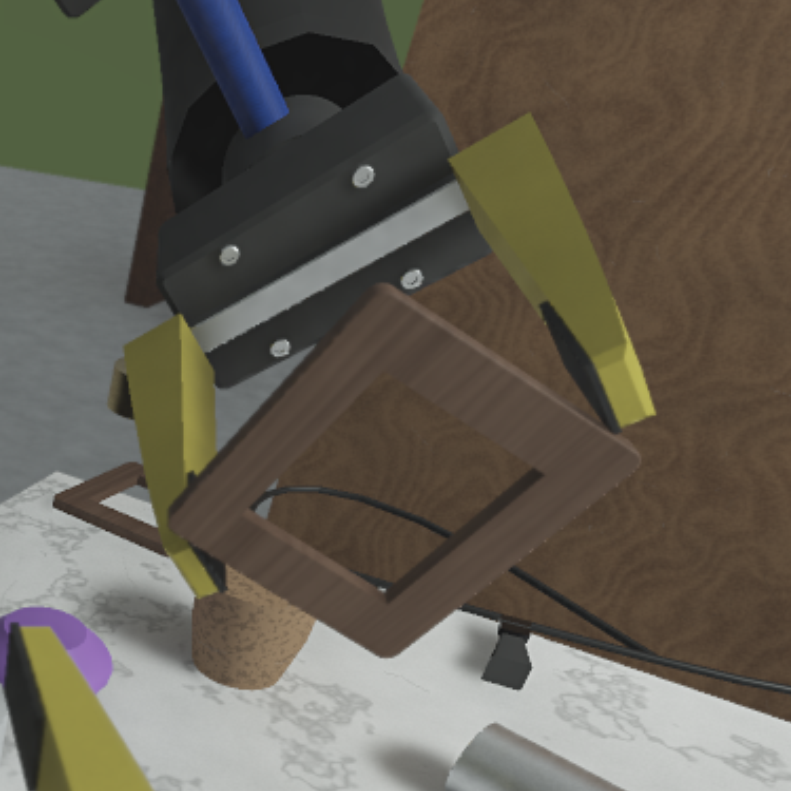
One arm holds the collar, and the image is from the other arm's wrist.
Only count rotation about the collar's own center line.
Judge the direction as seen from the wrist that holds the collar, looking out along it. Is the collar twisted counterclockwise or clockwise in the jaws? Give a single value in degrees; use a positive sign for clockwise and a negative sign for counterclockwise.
25

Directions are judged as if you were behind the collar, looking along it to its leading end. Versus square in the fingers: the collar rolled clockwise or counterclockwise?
Clockwise

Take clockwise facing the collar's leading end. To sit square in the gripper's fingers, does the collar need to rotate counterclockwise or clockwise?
Clockwise

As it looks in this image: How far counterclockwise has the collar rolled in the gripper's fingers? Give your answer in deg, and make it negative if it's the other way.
25
